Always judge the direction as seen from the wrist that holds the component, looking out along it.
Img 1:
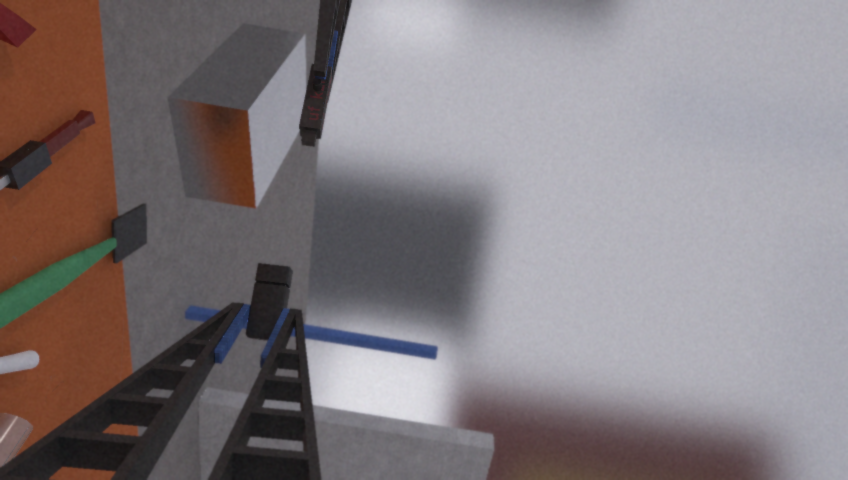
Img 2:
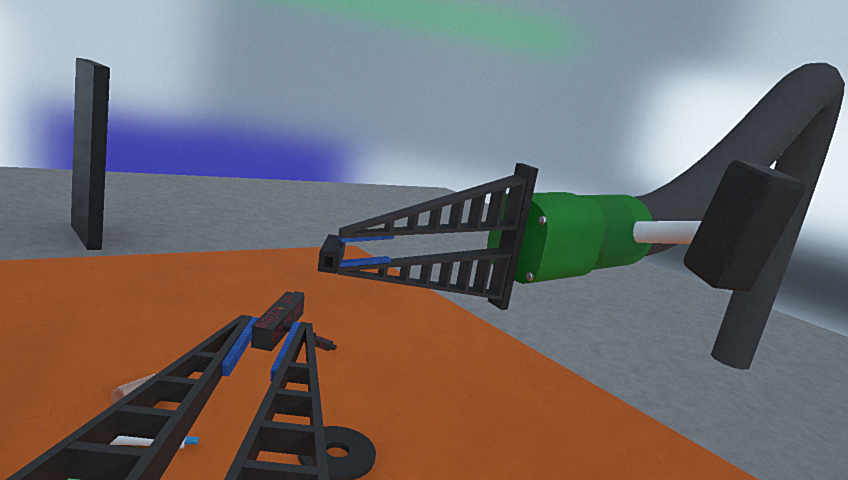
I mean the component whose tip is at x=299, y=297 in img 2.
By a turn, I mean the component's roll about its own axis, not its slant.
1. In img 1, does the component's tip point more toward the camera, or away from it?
toward

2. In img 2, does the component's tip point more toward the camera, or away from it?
away

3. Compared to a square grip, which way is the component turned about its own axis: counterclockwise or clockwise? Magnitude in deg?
0°
